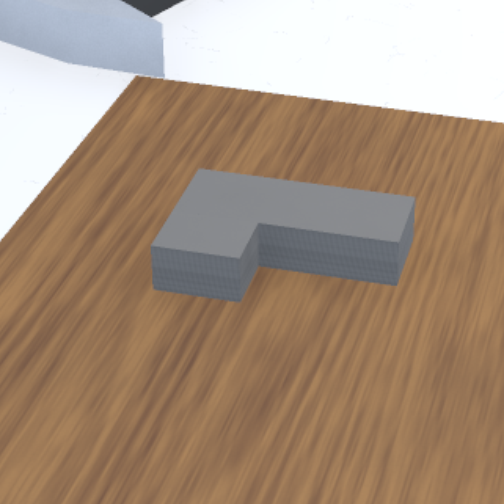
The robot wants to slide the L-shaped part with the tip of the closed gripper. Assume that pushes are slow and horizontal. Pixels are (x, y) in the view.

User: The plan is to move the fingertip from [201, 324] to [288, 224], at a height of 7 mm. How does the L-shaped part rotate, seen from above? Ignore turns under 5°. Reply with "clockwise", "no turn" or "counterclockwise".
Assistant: no turn
